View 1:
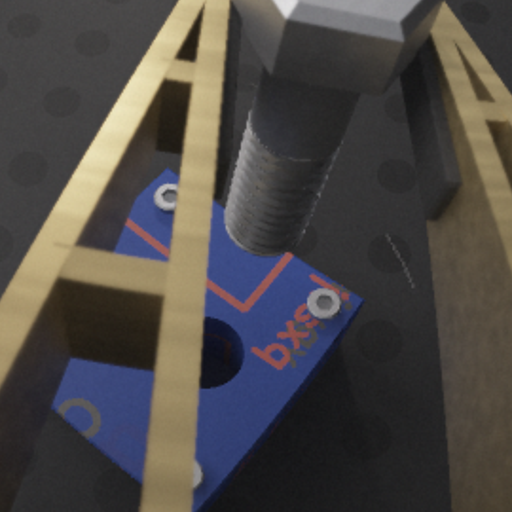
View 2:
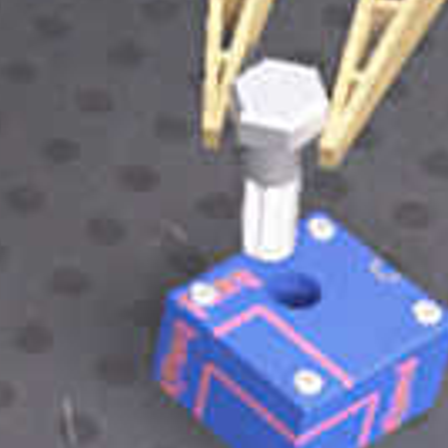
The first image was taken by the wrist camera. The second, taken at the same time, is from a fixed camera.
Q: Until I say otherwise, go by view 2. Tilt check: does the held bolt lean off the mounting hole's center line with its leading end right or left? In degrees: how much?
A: Right, 6°
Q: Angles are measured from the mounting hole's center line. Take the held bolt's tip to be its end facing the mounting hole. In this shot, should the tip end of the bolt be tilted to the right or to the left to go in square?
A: It should be tilted to the left.
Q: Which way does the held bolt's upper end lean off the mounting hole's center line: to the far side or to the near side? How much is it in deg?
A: Near side, 6°
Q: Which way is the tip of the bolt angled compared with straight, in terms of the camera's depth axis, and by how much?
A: Away from the camera, 6°
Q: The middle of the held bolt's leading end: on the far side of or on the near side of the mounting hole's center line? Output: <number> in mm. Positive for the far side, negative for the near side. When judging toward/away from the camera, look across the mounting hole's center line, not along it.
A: -13
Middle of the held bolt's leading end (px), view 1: (263, 224)
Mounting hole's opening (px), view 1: (204, 352)
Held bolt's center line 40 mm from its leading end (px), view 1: (331, 17)
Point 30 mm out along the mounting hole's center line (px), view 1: (204, 290)
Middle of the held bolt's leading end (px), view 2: (268, 242)
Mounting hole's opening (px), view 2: (293, 290)
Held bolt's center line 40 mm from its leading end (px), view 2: (276, 114)
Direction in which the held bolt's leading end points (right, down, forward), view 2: [0.12, 0.62, 0.78]
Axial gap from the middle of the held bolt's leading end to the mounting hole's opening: 25 mm
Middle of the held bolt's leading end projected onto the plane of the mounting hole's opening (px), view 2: (250, 319)
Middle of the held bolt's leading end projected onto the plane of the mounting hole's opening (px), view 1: (253, 285)
